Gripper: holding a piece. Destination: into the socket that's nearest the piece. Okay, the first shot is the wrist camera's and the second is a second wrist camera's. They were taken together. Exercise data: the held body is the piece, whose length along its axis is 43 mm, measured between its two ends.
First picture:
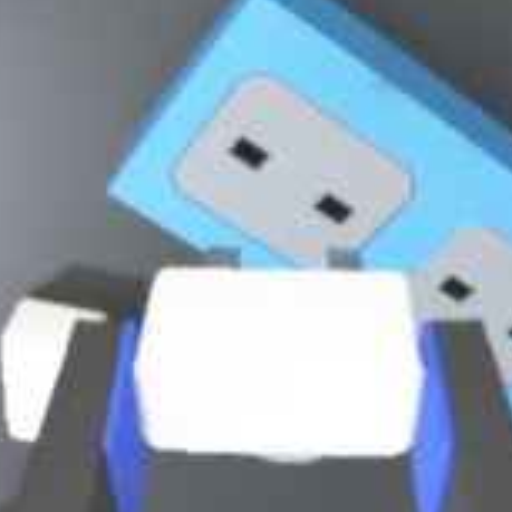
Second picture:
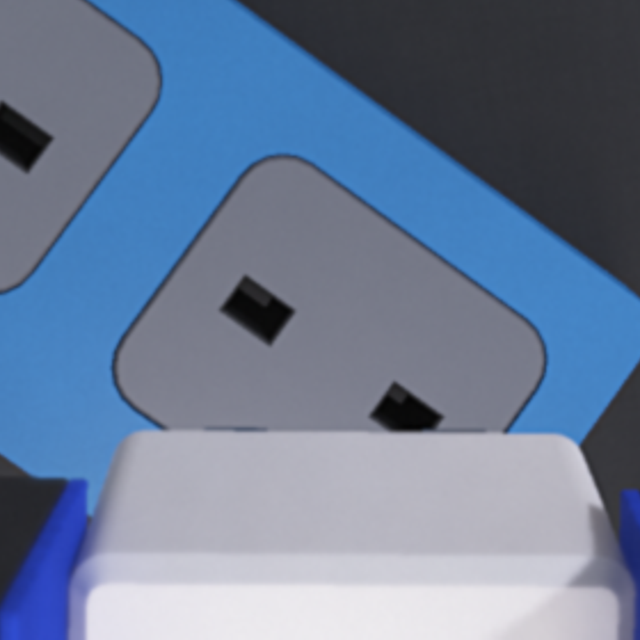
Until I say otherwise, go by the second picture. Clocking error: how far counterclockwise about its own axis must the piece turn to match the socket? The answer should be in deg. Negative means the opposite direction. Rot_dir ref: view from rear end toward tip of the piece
-35.6

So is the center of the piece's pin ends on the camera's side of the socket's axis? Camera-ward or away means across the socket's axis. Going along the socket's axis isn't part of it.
No

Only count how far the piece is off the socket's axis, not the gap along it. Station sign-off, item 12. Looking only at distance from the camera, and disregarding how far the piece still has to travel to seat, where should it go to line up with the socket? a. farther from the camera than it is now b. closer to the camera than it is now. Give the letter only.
b

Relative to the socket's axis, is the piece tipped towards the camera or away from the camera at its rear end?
Away

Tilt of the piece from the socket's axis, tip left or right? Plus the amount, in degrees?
4.8 degrees right

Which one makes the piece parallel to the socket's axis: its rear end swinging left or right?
Right

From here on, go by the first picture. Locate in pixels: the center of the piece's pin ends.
(283, 255)

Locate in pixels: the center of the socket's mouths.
(292, 182)

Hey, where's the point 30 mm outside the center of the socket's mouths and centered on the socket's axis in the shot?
(278, 270)

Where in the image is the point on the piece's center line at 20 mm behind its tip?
(281, 320)

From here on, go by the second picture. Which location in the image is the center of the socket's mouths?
(332, 363)

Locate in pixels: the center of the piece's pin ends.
(345, 445)

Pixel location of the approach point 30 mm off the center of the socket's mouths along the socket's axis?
(354, 448)

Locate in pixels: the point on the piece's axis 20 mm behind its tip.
(347, 539)

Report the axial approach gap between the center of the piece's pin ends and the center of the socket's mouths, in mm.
27

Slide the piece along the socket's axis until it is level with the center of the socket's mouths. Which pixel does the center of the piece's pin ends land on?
(327, 371)

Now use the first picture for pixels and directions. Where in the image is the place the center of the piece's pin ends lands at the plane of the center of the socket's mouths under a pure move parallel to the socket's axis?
(295, 178)

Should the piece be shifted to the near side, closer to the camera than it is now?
No

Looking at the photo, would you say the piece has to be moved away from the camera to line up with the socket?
Yes

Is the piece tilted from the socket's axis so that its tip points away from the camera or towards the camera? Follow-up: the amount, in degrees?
4.9 degrees away

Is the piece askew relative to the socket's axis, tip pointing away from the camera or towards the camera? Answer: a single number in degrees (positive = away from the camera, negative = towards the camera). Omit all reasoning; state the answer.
4.9
